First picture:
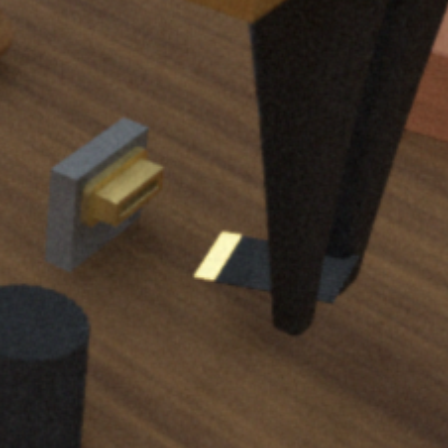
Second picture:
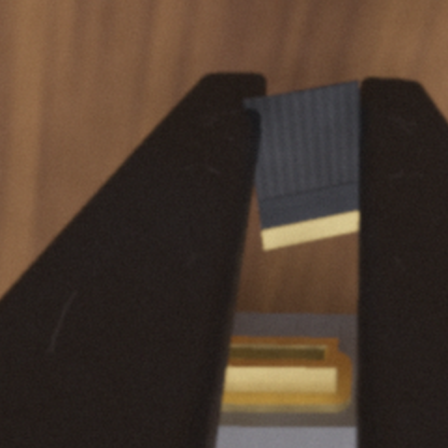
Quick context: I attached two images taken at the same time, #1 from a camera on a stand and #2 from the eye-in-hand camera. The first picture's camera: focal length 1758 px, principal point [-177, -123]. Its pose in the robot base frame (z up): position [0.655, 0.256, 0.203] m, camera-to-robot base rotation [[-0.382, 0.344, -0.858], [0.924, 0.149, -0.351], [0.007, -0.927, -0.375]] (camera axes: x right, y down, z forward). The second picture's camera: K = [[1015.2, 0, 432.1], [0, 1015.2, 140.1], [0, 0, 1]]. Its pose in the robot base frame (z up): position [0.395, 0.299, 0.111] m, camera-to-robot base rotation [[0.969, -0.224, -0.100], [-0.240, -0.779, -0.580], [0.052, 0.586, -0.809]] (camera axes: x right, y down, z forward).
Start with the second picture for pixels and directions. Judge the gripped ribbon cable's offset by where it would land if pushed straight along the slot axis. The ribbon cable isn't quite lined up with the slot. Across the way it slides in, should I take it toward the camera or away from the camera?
toward

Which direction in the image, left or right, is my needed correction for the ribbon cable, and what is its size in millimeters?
Left, 5.4 mm

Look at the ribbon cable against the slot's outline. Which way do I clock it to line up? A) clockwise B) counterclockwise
A

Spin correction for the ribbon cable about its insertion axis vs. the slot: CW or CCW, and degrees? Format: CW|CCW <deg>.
CW 14

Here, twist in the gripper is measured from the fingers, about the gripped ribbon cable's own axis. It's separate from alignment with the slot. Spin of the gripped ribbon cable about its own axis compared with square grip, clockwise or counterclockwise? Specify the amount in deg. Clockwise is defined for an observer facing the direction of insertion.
counterclockwise, 14 deg

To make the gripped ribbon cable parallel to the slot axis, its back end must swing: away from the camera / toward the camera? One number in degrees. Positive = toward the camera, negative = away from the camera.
-13

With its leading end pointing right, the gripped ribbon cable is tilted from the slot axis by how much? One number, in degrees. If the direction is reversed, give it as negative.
3

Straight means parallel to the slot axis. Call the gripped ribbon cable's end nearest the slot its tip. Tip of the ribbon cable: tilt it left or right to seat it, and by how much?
Left by 3°
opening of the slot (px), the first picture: [140, 196]
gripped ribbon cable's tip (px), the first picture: [208, 255]
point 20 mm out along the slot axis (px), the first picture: [230, 234]
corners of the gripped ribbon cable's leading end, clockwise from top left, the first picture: [222, 232], [223, 234], [195, 278], [194, 276]
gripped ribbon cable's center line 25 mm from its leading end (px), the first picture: [334, 277]
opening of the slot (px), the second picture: [272, 352]
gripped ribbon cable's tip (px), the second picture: [313, 237]
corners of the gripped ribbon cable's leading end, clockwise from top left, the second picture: [263, 245], [361, 225], [362, 229], [264, 249]
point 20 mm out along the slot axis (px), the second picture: [270, 242]
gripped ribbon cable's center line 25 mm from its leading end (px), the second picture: [302, 104]
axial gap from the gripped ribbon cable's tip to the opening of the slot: 18.6 mm
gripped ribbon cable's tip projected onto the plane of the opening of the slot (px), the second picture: [312, 337]
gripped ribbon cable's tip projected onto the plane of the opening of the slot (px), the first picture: [125, 219]

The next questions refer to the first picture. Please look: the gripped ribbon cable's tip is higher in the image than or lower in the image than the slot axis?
lower

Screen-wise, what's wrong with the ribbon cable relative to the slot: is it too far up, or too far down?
It's too far down on the screen.
